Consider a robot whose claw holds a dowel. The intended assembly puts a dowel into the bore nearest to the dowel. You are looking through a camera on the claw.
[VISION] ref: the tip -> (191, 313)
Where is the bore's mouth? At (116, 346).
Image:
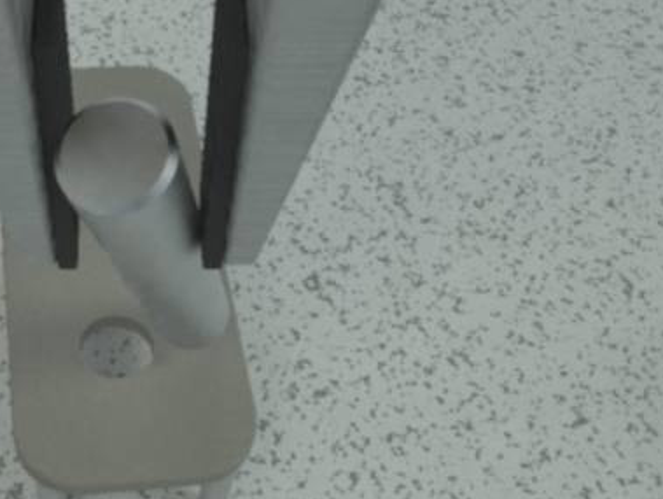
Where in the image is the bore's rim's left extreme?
(79, 342)
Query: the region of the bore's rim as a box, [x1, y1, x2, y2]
[79, 315, 154, 378]
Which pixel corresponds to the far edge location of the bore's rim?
(121, 316)
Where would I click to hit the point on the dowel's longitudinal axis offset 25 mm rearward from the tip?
(169, 268)
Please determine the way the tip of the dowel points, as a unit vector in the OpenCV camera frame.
[0.16, 0.21, 0.96]
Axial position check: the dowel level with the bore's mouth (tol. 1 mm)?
no
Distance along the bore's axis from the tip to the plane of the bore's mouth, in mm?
10.9 mm
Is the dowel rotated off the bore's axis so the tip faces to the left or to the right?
right
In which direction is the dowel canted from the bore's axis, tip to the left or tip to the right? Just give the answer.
right
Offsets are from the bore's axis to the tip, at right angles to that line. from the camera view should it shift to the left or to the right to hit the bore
to the left
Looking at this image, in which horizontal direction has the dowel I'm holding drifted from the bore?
To the right.
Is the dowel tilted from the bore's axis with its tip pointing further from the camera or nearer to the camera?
further
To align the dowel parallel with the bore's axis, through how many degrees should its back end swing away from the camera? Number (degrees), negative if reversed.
23
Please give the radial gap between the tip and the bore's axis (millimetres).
11.2 mm
